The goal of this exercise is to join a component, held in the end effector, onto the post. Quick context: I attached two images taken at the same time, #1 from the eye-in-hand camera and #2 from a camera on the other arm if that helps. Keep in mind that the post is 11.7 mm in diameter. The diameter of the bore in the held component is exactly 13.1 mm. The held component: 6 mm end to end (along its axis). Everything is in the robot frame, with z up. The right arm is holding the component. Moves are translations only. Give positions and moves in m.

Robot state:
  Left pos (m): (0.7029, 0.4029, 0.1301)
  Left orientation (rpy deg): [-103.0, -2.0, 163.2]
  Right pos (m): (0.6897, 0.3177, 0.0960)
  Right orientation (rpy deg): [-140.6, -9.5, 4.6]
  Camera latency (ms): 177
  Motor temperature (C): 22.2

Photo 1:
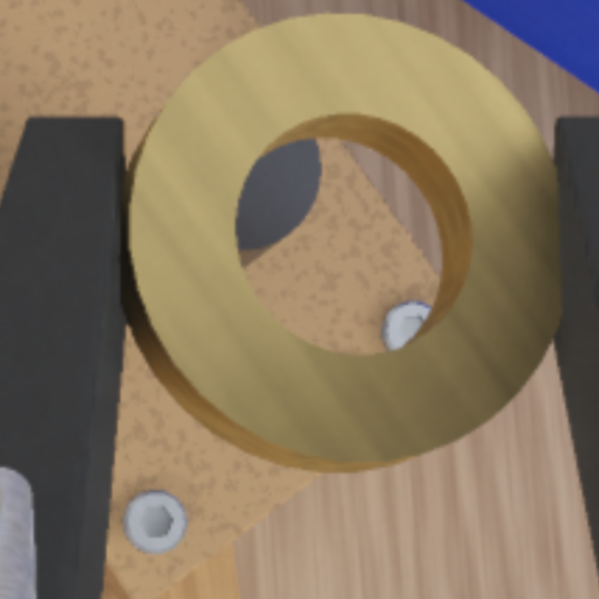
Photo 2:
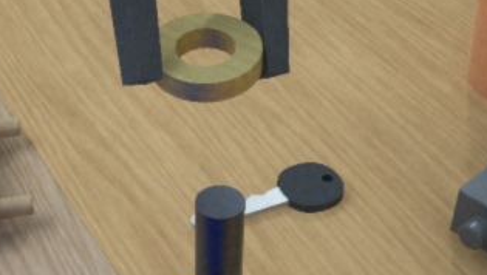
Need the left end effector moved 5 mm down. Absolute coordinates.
(0.7029, 0.4029, 0.1251)
